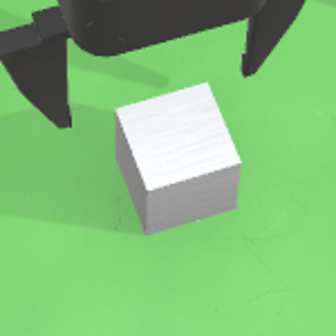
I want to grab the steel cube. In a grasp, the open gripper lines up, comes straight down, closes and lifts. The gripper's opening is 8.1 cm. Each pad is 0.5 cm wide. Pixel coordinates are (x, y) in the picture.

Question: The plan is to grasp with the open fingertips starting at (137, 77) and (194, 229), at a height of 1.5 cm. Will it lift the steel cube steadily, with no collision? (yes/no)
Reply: yes
